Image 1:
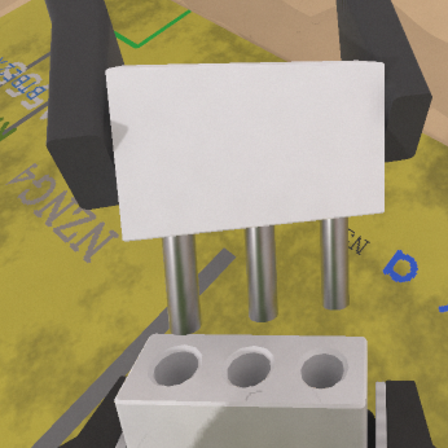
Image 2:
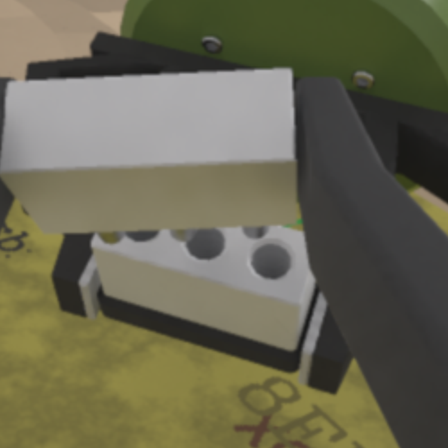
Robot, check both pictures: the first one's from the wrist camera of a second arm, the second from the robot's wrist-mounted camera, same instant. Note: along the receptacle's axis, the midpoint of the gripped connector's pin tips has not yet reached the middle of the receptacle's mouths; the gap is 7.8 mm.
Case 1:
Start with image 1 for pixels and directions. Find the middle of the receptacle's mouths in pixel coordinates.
[248, 366]

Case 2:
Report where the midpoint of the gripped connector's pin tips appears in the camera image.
[263, 314]

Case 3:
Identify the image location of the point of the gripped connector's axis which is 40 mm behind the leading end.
[251, 65]

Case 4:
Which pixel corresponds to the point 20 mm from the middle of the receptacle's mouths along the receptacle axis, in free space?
[235, 263]

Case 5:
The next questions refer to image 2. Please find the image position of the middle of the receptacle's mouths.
[205, 240]

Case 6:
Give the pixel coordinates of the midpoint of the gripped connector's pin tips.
[183, 228]

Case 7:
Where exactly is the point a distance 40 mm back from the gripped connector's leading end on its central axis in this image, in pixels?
[146, 119]

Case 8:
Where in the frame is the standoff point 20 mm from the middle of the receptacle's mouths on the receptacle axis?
[201, 175]

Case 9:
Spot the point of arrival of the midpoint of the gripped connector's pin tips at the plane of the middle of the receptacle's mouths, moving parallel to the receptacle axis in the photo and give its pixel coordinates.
[185, 251]

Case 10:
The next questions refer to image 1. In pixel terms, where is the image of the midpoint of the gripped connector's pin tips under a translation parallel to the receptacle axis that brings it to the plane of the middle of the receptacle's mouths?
[267, 351]

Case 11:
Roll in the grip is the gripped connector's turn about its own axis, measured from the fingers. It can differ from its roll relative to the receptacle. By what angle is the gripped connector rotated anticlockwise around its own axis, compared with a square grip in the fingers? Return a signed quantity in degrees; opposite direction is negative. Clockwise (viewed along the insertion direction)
0.6

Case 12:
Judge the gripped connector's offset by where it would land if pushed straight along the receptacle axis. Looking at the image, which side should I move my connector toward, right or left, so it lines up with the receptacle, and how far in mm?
Left, 3 mm

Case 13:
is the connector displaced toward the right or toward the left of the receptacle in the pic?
toward the right

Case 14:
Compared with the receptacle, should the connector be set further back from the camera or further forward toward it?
Further forward

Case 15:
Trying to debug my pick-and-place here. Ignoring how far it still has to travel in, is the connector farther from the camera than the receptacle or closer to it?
Farther

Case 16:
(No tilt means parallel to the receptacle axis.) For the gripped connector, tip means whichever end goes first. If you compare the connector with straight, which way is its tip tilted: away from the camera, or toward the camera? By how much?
Toward the camera, 11.5 degrees

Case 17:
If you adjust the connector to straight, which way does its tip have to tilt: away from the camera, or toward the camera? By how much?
Away from the camera, 11.5 degrees

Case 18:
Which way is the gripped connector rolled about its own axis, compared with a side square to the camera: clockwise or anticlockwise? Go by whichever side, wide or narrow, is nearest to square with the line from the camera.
Anticlockwise

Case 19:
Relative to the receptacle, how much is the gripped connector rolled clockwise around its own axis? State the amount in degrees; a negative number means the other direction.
-18.5

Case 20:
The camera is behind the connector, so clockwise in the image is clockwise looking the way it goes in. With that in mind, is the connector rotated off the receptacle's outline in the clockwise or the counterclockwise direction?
It's rotated off in the counterclockwise direction.

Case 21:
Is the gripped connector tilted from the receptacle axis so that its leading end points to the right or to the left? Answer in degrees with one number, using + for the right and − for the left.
-3.1

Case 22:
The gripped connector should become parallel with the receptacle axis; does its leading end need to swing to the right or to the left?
Right

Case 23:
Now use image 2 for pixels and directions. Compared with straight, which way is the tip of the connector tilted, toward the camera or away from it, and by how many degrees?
Away from the camera, 11.1°
